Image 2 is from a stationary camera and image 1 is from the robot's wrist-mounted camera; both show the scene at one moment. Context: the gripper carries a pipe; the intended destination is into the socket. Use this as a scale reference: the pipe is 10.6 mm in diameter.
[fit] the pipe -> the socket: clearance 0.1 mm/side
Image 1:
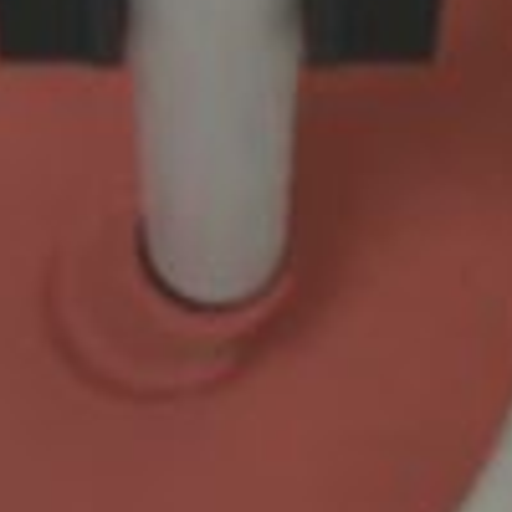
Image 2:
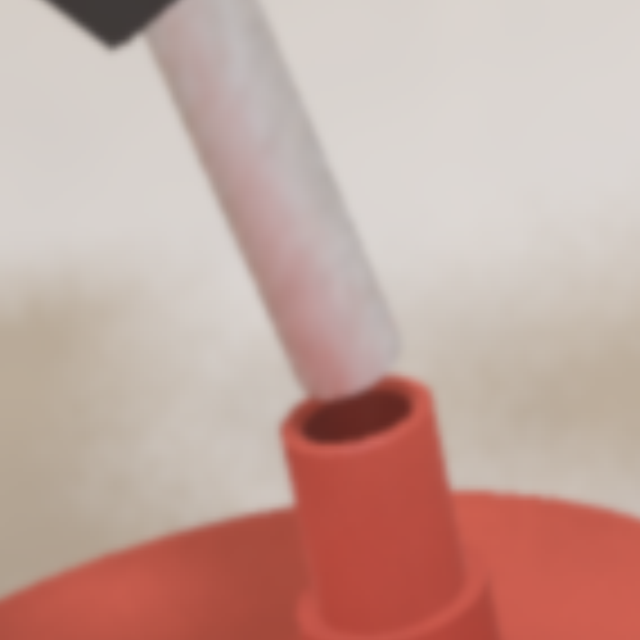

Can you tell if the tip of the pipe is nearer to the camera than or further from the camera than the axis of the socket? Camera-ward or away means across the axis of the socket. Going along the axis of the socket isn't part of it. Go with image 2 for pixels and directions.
Nearer
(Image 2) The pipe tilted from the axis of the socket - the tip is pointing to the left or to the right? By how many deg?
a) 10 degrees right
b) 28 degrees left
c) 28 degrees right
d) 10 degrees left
a
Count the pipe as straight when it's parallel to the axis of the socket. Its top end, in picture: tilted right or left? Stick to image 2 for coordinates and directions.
left
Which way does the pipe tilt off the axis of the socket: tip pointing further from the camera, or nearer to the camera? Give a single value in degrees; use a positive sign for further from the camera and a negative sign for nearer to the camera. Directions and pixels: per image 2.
+9
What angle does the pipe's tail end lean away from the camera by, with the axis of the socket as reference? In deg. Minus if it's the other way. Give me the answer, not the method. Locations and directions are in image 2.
-9
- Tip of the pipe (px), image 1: (215, 236)
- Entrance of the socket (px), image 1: (208, 241)
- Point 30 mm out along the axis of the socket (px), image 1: (294, 167)
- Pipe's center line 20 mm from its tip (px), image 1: (215, 151)
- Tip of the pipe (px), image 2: (349, 360)
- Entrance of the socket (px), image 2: (355, 410)
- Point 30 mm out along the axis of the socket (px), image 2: (297, 123)
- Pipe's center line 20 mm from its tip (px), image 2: (278, 194)
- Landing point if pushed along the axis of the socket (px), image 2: (360, 413)
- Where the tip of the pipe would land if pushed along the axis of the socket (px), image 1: (200, 248)
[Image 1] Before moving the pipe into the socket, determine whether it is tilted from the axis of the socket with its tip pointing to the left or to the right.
Right
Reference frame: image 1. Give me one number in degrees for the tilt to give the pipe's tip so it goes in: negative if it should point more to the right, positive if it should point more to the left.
+11°
